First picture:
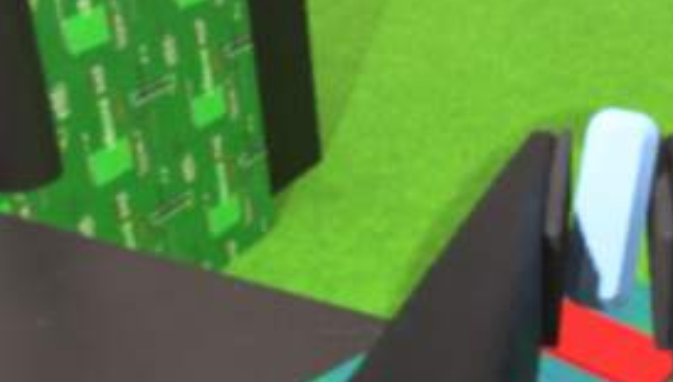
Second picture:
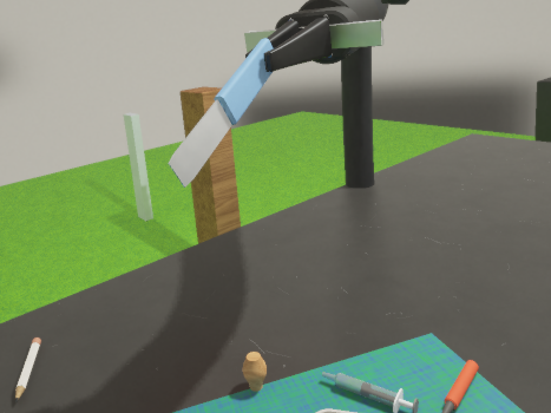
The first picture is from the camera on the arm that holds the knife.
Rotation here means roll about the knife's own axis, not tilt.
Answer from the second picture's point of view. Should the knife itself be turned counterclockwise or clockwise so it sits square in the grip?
clockwise
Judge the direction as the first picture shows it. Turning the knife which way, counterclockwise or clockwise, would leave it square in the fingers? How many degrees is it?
counterclockwise, 8°
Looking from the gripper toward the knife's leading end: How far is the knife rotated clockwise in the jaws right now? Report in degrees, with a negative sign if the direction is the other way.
8
